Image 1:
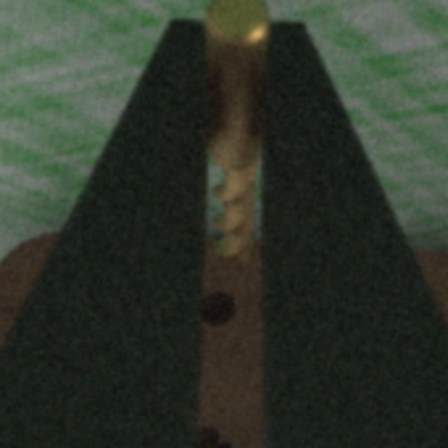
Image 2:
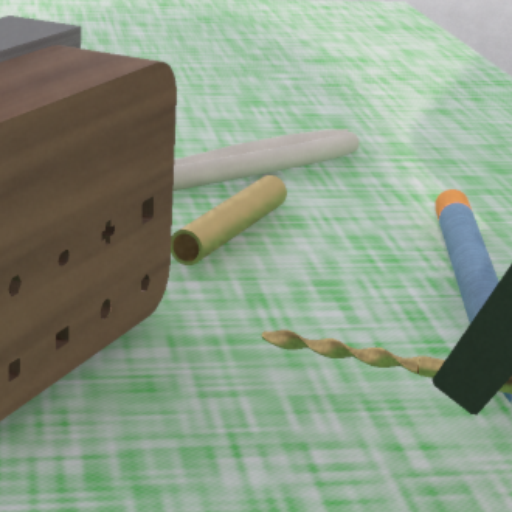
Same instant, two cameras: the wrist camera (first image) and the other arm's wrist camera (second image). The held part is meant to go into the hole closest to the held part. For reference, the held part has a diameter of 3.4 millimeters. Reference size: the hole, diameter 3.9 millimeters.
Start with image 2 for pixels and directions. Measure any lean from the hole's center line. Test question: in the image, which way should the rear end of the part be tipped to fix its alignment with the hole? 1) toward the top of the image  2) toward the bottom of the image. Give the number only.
2
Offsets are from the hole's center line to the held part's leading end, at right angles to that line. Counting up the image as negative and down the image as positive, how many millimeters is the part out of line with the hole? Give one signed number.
-2.0 mm
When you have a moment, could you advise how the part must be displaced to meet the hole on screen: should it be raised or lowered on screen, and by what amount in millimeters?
Lowered, 2.0 mm
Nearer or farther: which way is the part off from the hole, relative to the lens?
Nearer
